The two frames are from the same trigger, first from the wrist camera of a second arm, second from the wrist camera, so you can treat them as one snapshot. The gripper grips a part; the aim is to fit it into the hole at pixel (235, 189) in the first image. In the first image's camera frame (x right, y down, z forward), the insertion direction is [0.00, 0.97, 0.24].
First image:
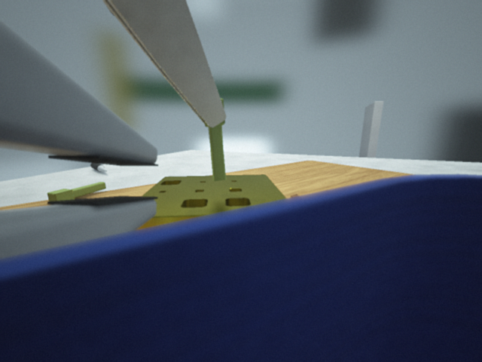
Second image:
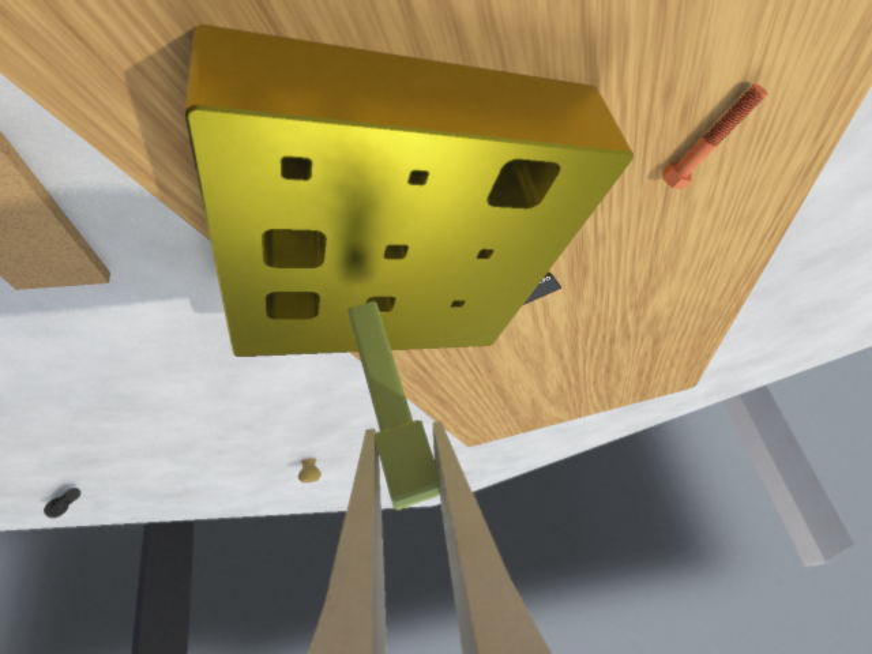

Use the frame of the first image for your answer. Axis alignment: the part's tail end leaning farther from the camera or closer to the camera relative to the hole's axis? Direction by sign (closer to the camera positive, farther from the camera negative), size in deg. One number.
-7
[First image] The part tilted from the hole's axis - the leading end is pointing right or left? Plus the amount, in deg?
Right, 3°
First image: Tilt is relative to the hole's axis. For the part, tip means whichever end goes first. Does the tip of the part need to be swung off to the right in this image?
No.
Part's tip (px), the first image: (219, 179)
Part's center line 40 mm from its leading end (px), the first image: (215, 129)
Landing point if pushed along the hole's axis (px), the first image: (219, 193)
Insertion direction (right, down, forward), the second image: [-0.18, -0.86, 0.47]
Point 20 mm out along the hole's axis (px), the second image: (387, 353)
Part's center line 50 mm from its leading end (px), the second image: (405, 458)
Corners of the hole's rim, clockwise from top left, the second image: (367, 297), (396, 296), (391, 312), (363, 312)
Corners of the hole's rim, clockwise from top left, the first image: (229, 188), (241, 188), (242, 191), (229, 191)
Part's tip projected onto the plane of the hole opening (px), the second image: (359, 283)
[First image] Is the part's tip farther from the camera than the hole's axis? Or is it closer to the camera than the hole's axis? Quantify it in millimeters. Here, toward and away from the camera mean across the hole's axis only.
Closer, 9 mm
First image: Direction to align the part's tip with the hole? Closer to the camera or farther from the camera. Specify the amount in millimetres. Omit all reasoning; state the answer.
Farther, 9 mm
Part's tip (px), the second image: (363, 312)
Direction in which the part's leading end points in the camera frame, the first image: [0.07, 0.99, 0.13]
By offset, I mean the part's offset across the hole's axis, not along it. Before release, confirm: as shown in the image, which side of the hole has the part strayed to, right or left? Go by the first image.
Left
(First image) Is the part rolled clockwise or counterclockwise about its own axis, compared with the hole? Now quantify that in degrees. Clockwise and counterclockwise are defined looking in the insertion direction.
Counterclockwise, 14°
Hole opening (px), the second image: (380, 304)
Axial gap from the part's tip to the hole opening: 11 mm
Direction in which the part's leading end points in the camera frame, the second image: [-0.31, -0.82, 0.48]
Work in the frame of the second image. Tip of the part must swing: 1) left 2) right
2
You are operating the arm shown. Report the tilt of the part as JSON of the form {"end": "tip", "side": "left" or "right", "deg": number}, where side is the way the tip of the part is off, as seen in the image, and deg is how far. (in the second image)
{"end": "tip", "side": "left", "deg": 7}
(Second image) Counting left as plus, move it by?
-6 mm
